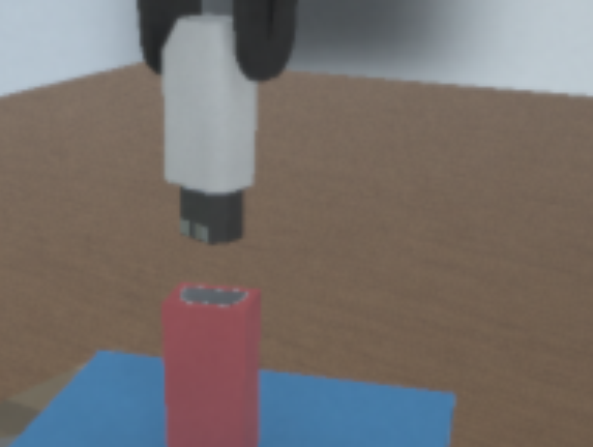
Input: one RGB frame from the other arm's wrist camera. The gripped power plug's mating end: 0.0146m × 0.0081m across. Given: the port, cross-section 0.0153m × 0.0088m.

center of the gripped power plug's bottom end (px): (207, 235)
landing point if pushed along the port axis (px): (208, 303)
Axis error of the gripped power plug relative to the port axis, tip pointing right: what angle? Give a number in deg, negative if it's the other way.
-1.3
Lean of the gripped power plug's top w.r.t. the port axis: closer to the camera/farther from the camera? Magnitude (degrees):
closer, 0.5°
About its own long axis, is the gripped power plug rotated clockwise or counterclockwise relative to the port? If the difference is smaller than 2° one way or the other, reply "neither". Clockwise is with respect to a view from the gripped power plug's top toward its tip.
clockwise
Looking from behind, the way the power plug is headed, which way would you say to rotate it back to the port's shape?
Counterclockwise.
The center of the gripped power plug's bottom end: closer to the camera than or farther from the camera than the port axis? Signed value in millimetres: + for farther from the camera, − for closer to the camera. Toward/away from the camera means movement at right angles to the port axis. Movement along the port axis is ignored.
-4.5
